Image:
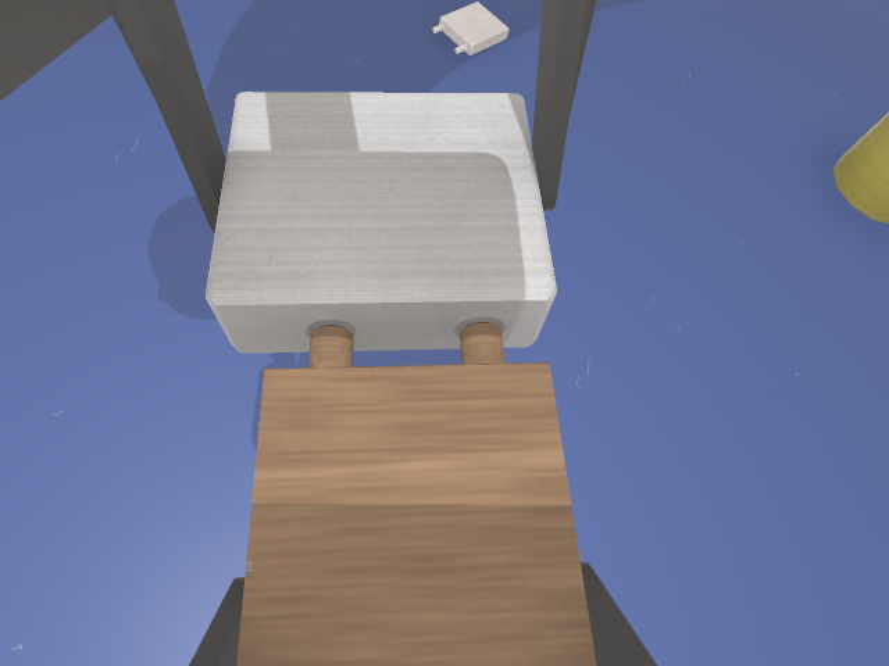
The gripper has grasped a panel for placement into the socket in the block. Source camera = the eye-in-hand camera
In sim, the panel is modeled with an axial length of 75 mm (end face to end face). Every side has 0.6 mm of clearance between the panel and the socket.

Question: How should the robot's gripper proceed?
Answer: It's lined up and straight, so guide it straight in.
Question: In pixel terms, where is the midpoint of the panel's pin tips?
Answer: [406, 332]
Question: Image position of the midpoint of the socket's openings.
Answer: [406, 331]
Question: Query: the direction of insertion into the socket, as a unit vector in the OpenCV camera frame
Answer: [-0.05, -0.88, 0.47]
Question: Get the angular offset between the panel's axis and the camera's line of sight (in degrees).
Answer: 61°
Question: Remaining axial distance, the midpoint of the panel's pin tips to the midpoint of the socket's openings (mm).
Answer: 0.1 mm
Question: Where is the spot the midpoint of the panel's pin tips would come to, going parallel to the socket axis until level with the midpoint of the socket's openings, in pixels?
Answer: [406, 331]
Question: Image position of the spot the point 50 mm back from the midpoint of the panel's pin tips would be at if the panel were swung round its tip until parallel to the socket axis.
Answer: [415, 612]
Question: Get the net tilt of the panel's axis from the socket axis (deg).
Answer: 0°
